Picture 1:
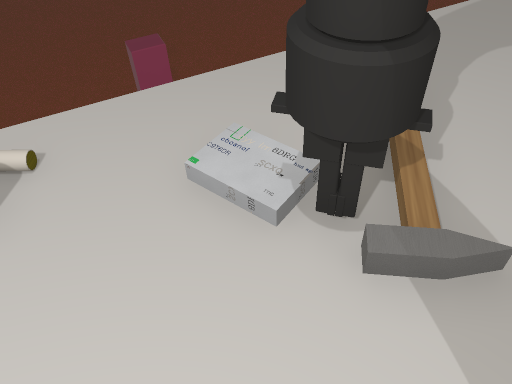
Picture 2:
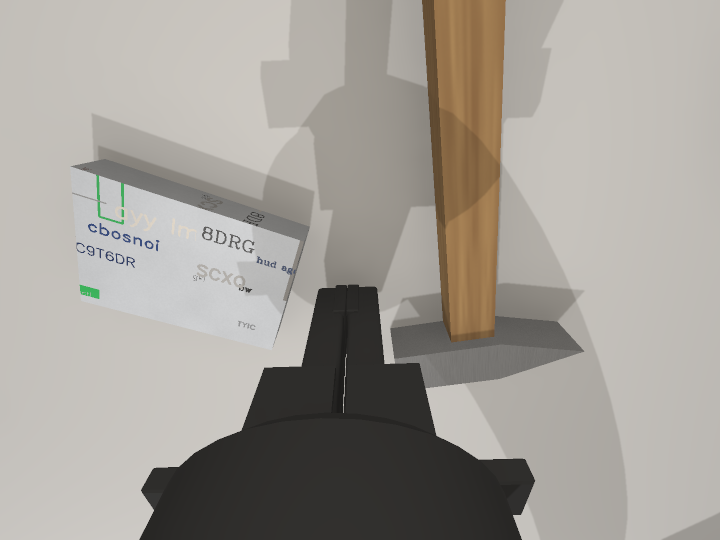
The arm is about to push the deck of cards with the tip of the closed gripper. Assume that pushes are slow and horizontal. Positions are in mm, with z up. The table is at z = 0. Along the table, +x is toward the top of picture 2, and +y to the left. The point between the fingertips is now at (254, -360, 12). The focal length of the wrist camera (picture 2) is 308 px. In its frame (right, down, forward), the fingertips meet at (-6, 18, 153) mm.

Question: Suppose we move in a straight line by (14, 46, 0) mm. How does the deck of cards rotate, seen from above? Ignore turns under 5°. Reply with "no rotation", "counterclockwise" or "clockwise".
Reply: no rotation

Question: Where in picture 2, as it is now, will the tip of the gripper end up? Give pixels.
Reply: (251, 281)

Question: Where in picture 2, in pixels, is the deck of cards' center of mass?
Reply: (196, 263)
